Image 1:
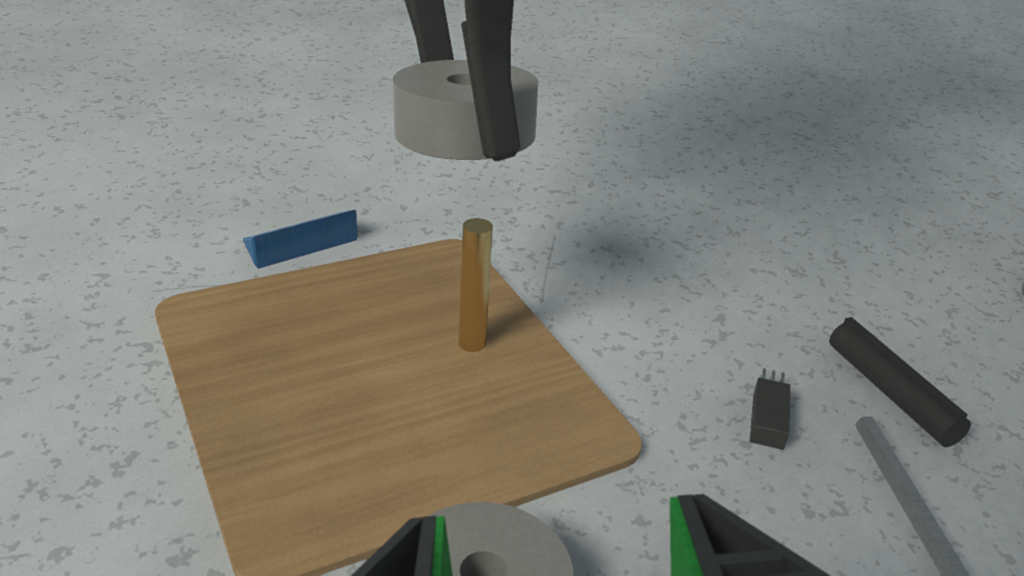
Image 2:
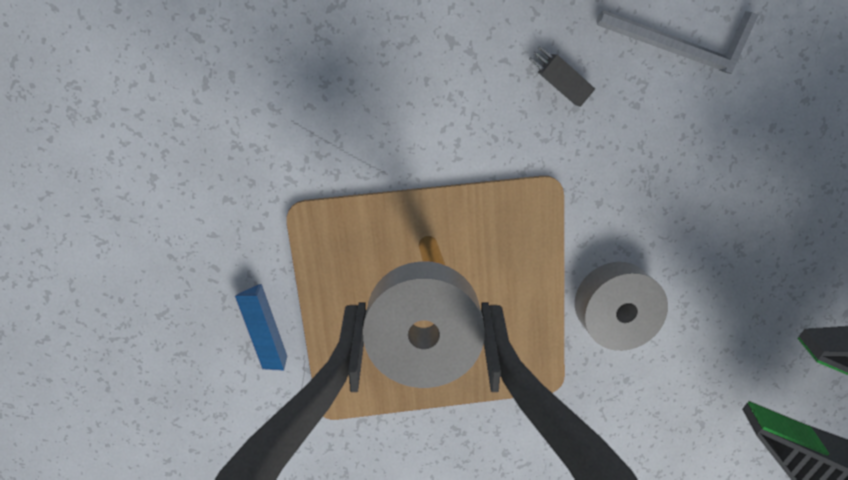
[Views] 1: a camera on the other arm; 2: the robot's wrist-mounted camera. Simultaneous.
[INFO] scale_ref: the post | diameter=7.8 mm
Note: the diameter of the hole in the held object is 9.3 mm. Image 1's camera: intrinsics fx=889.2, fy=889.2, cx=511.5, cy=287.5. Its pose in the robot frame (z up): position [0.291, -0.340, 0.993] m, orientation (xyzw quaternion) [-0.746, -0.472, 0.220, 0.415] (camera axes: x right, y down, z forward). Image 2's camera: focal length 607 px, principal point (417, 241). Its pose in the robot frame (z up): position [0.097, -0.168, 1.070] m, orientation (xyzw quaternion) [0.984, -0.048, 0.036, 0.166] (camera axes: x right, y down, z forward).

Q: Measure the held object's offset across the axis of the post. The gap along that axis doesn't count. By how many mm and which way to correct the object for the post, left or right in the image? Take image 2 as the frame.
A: 8 mm right
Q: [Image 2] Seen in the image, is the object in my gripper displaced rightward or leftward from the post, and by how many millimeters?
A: Leftward, 8 mm
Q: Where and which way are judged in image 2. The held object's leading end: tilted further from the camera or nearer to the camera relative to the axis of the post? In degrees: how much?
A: 1° further
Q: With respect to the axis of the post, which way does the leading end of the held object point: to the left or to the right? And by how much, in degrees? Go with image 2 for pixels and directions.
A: 5° right
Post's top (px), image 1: (477, 225)
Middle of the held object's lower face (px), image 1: (465, 134)
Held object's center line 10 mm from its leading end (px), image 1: (465, 95)
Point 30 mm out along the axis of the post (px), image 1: (483, 116)
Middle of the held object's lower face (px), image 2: (423, 313)
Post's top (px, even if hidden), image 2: (439, 281)
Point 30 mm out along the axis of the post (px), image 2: (451, 320)
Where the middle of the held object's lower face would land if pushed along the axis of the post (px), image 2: (417, 286)
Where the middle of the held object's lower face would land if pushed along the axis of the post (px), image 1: (462, 212)
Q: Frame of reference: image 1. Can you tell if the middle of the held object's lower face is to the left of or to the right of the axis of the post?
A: Left
